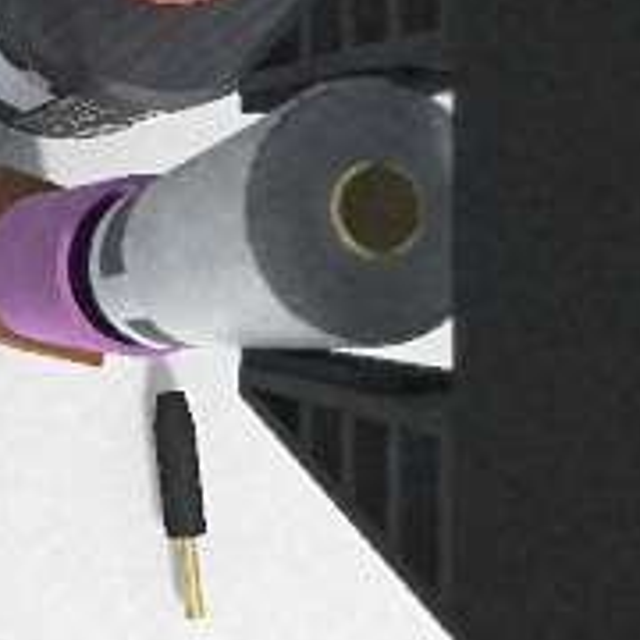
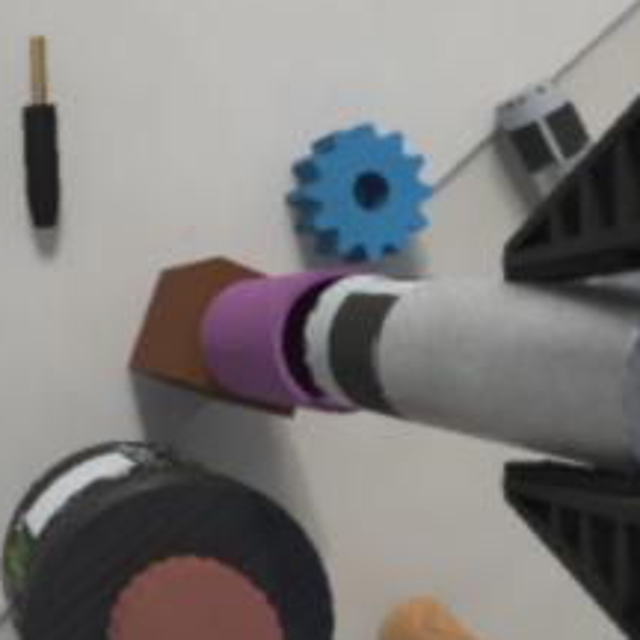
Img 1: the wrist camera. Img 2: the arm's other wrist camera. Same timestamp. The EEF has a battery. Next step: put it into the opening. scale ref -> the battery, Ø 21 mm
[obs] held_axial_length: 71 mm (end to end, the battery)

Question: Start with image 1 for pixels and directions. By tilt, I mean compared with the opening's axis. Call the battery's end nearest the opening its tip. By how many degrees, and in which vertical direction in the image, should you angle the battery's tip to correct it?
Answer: 3° up

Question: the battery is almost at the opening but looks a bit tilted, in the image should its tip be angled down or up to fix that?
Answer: its tip should be angled up.

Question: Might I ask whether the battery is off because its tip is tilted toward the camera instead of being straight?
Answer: No

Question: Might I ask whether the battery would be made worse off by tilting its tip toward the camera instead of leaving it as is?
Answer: No
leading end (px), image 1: (171, 265)
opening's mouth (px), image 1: (146, 265)
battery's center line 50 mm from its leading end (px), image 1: (293, 232)
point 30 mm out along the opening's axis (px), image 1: (232, 264)
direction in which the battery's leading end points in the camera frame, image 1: [-0.25, 0.09, 0.96]
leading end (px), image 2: (362, 341)
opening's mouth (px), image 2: (342, 341)
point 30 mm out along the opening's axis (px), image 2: (423, 343)
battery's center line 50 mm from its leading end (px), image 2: (570, 370)
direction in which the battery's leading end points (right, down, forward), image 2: [-0.59, -0.09, 0.80]
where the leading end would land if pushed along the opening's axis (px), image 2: (341, 341)
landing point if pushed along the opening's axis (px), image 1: (148, 265)
